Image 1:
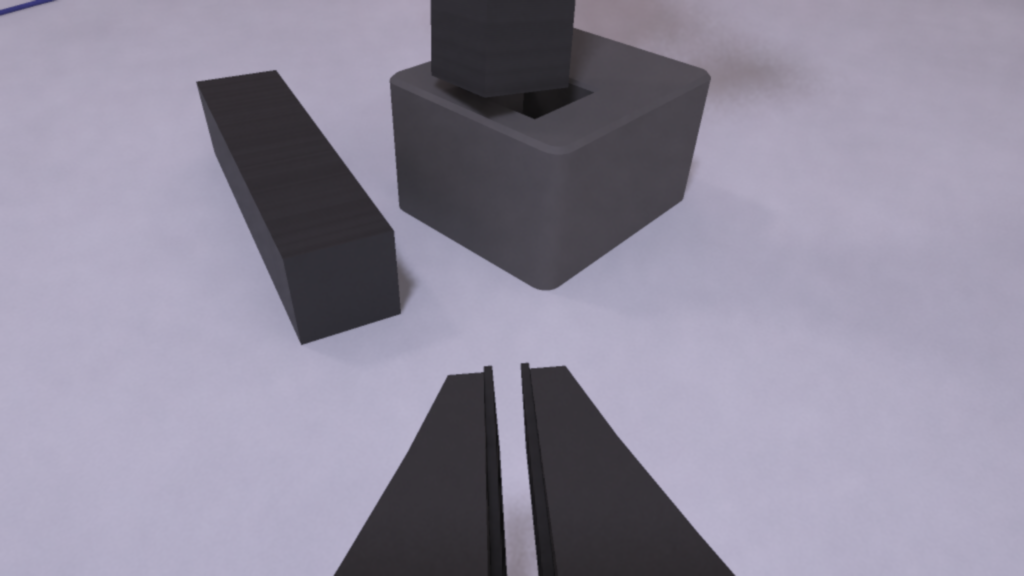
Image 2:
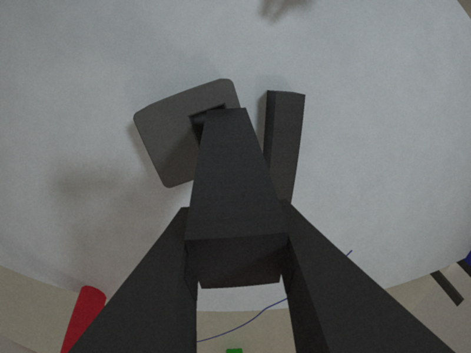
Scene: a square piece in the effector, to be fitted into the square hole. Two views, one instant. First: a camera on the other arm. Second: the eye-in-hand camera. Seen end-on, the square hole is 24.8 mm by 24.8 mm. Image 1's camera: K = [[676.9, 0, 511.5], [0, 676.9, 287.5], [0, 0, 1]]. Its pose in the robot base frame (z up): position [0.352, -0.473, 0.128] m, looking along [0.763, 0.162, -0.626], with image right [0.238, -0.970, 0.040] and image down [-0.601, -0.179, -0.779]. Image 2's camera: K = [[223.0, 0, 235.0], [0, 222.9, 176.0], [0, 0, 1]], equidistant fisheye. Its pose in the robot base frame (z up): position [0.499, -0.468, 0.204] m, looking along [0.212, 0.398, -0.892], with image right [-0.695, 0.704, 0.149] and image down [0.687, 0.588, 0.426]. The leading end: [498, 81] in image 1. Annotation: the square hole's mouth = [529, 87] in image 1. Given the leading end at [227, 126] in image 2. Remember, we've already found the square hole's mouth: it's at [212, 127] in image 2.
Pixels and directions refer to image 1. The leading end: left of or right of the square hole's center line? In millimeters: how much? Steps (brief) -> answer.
Leading end at [498, 81], square hole at [529, 87]
Gap along the axis ≈ 3.9 mm
Pushed straight in, it lands at [498, 96]
Its miss has a component of 30.6 px left
Scale that way ≈ 3.9 px/mm
Offset = 30.6 / 3.9 = 7.8 mm
=> 7.8 mm left
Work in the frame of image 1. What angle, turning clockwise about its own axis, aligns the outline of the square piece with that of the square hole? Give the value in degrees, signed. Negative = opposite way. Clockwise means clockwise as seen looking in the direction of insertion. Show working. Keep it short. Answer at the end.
Across its leading end, its midline runs from [456, 85] to [538, 77]
Matched to the square hole, that would run from [463, 88] to [530, 74]
So it's rolled about 13° clockwise
=> -13
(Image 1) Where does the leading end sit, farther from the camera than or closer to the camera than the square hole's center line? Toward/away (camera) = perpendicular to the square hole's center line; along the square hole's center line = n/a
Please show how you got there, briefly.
Image 1: leading end at [498, 81], square hole at [529, 87]
Image 2: leading end at [227, 126], square hole at [212, 127]
Let g be the gap along the axis, d the offset away from image 1's camera, and s the offset to the right in image 1
s ≈ -7.8 mm
In image 1 it looks 1.2 mm out along the axis: 0.93 g + 0.38 d + 0.01 s = 1.2
In image 2 it looks 10.1 mm across the axis (right is positive): -0.68 d - 0.74 s = 10.1
Solving: g = 4.0 mm, d = -6.4 mm
=> Closer
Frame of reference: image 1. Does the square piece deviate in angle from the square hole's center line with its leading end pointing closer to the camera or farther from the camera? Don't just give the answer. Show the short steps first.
If it were straight, the square piece would be seen about 68° from end-on
It's seen about 78° from end-on
Its rear end leans 78 - 68 = 10° farther from the camera, so its leading end points closer to the camera
=> Closer
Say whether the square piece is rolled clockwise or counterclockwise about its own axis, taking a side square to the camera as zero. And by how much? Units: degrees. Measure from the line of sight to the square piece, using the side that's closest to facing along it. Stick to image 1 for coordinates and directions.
35° counterclockwise
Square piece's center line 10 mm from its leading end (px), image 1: [500, 39]
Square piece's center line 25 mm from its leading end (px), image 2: [229, 142]
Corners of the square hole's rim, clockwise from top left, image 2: [188, 116], [224, 104], [235, 138], [201, 150]
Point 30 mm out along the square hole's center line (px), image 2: [215, 139]
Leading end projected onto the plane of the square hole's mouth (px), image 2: [227, 125]
